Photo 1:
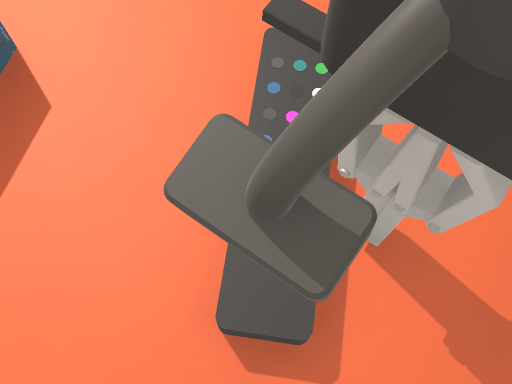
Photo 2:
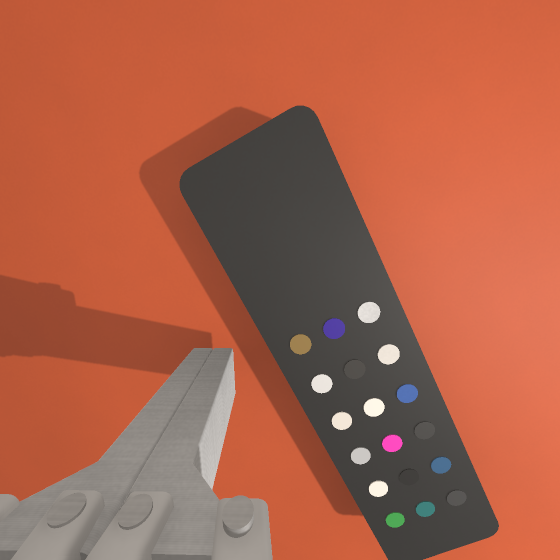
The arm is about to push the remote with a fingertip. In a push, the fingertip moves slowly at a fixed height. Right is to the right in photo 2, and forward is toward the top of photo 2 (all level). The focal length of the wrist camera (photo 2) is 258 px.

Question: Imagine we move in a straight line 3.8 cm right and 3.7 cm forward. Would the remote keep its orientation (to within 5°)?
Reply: No.
